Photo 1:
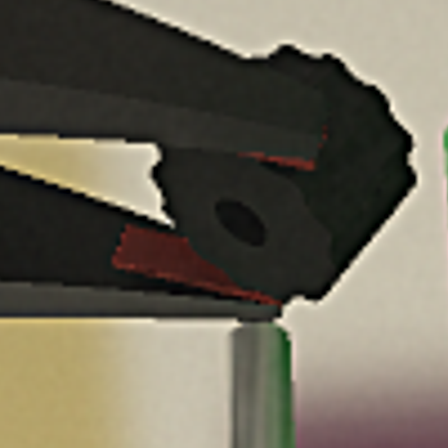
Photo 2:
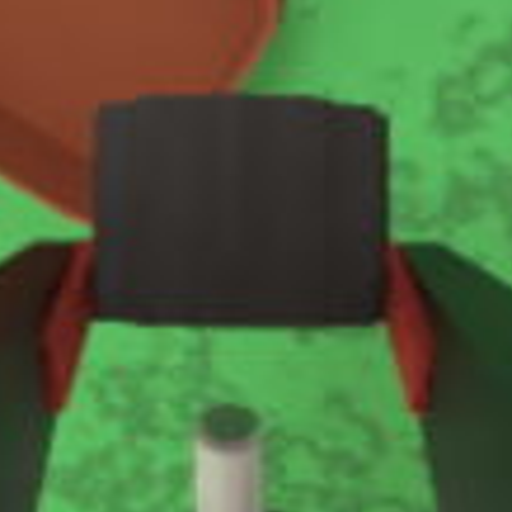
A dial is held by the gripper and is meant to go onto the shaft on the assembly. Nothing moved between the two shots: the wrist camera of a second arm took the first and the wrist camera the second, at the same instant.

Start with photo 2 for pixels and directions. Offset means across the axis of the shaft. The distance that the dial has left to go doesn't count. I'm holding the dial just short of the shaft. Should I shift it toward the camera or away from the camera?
I should shift it away from the camera.
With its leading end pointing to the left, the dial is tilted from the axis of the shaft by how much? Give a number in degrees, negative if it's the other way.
0
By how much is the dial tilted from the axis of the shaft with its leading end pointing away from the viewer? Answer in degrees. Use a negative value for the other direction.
-37
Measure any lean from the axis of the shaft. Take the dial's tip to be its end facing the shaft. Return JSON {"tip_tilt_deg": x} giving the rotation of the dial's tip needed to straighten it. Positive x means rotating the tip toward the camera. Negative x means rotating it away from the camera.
{"tip_tilt_deg": -37}
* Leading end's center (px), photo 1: (241,222)
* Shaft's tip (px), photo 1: (257,332)
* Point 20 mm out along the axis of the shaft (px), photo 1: (252,209)
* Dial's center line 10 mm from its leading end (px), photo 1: (282,178)
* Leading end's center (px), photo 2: (238,319)
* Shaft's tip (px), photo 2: (229,423)
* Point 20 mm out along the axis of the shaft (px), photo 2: (229,285)
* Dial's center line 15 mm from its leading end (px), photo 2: (240,174)
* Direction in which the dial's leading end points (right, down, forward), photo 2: [-0.01, 1.00, 0.00]
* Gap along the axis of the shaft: 16.9 mm
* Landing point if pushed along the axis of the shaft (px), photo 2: (237,433)
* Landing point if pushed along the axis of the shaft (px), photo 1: (244,329)
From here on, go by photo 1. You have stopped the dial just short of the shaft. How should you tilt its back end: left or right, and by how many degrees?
Left, 36°
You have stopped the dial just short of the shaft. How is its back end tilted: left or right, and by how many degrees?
Right, 36°
